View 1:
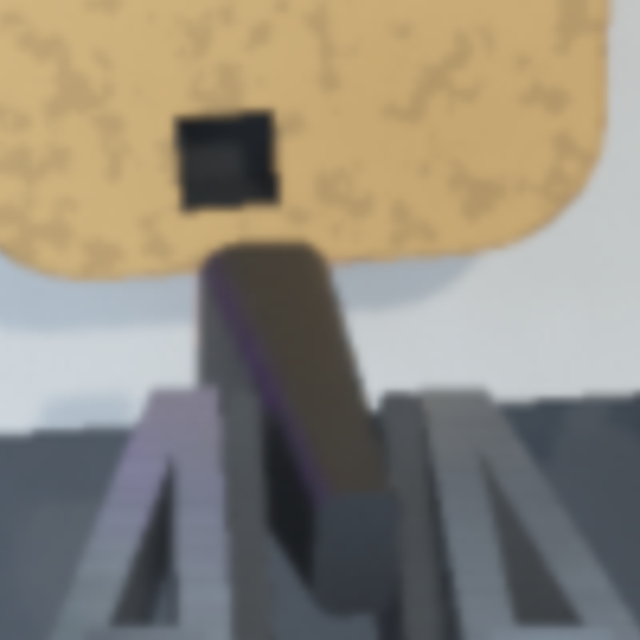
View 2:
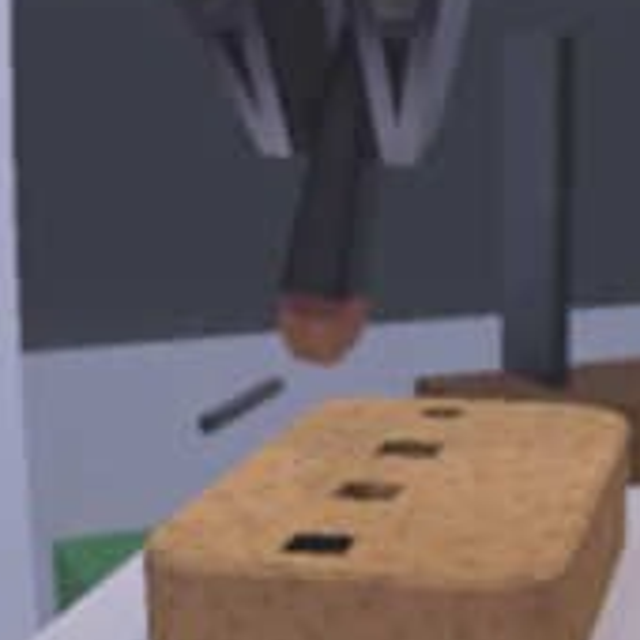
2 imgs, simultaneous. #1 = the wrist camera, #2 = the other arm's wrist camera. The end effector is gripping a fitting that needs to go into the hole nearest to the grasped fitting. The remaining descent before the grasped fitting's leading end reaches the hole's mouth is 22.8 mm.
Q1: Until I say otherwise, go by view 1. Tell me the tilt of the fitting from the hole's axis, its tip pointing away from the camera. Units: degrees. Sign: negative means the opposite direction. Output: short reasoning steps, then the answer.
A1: If it were straight, the fitting would be seen about 22° from end-on
It's seen about 21° from end-on
Its rear end leans 22 - 21 = 1° nearer to the camera, so its tip points further from the camera
=> 1
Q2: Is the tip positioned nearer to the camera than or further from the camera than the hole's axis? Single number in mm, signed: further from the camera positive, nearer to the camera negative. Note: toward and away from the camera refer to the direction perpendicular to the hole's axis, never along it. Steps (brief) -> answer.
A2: View 1: tip at (243, 297), hole at (227, 161)
View 2: tip at (317, 360), hole at (319, 544)
Let g be the gap along the axis, d the offset away from view 1's camera, and s the offset to the right in view 1
s ≈ 1.2 mm
In view 1 it looks 9.2 mm out along the axis: 0.3 g + 0.95 d - 0.01 s = 9.2
In view 2 it looks 21.0 mm out along the axis: 0.95 g - 0.28 d - 0.11 s = 21.0
Solving: g = 23.0 mm, d = 2.4 mm
=> 2.4
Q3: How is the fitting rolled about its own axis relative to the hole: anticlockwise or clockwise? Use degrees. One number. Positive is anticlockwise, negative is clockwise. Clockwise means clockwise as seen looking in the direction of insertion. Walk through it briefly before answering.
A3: Across its tip, its midline runs from (211, 298) to (275, 296)
Matched to the hole, that would run from (211, 301) to (275, 293)
So it's rolled about 5° clockwise
=> -5
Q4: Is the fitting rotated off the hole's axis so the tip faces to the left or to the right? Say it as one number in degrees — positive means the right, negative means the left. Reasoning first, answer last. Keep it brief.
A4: Tip at (243, 297)
30 mm back along its center line: (326, 485)
If it were straight, that would be at (245, 504)
The difference has a component of 80.4 px to the right
At about 18.77 px/mm, that's 80.4 / 18.77 = 4.3 mm
Its rear end leans asin(4.3 / 30) = 8° that way, so its tip points to the left
=> -8
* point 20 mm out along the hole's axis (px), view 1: (226, 249)
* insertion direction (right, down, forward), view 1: [0.05, -0.40, 0.92]
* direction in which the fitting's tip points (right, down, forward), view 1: [-0.09, -0.36, 0.93]
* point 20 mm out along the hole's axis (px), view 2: (315, 379)
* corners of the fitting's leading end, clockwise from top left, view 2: (292, 359), (307, 353), (342, 361), (328, 367)
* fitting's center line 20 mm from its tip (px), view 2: (341, 187)
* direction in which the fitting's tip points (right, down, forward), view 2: [-0.16, 0.96, 0.22]
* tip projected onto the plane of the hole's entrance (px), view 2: (321, 550)
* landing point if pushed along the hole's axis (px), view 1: (242, 190)
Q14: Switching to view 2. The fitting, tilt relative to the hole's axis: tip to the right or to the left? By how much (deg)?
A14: 8° left
